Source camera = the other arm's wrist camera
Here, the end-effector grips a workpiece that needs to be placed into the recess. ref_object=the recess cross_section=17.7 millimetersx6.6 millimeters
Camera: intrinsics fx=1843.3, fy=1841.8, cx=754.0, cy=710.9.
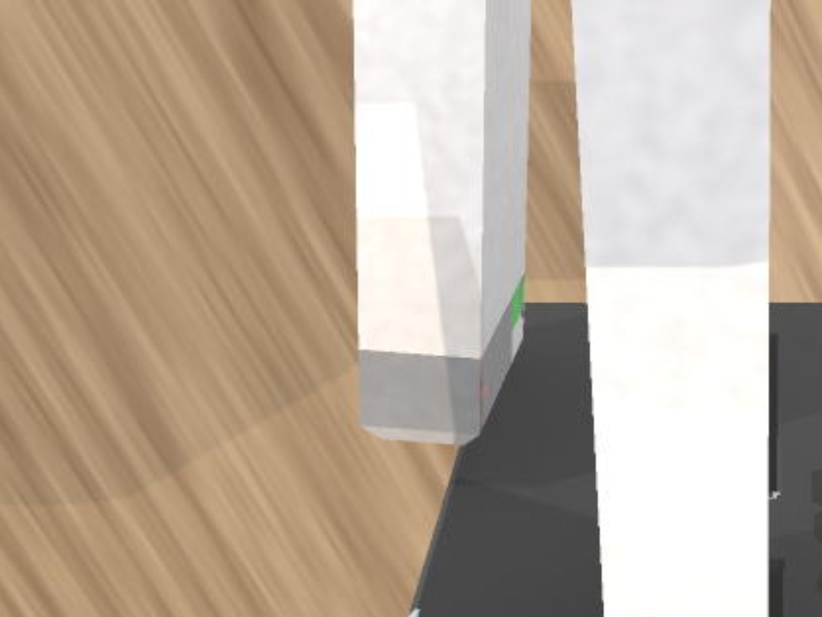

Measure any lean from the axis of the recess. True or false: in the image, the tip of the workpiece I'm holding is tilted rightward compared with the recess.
False
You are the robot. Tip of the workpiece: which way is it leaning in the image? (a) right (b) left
b
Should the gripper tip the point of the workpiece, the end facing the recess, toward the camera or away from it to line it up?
Away from it
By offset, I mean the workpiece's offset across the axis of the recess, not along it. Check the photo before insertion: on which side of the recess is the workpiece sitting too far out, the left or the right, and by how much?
The left, 12.0 mm
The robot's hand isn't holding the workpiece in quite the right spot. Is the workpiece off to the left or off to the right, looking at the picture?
It's off to the left.
